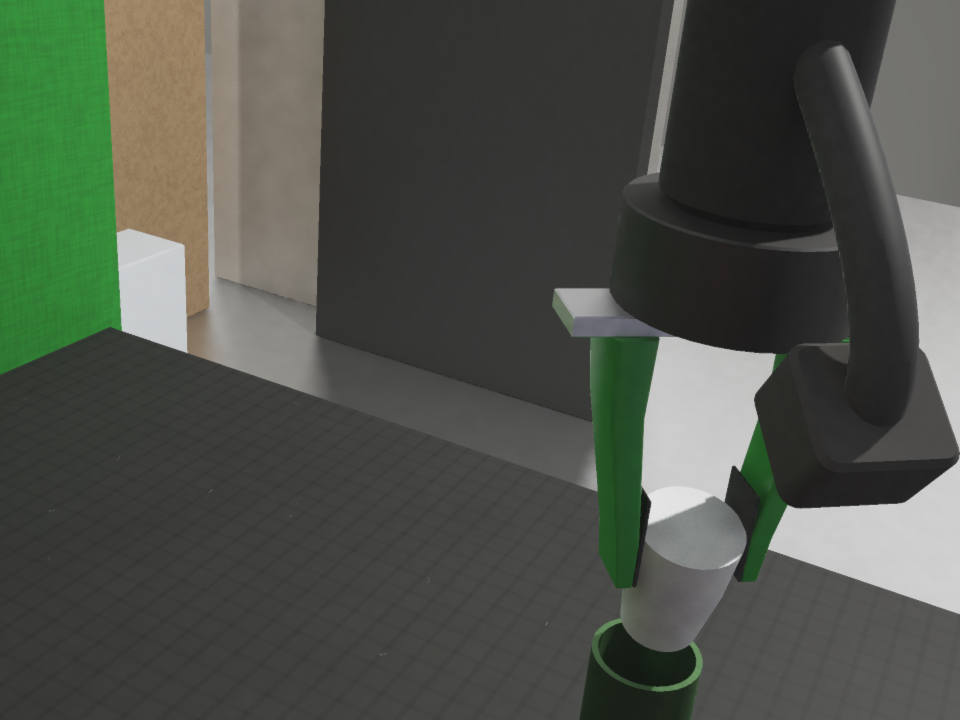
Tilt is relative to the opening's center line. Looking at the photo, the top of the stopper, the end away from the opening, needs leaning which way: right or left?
left
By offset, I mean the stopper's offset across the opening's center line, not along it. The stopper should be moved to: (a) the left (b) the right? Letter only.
a
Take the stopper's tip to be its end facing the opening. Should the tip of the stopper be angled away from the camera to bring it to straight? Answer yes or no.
no
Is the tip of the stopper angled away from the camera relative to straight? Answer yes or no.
yes
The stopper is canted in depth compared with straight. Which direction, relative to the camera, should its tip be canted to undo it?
Toward the camera
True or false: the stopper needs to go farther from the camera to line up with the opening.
False
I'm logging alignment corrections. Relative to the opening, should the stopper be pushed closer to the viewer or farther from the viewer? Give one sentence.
It should be pushed closer to the viewer.
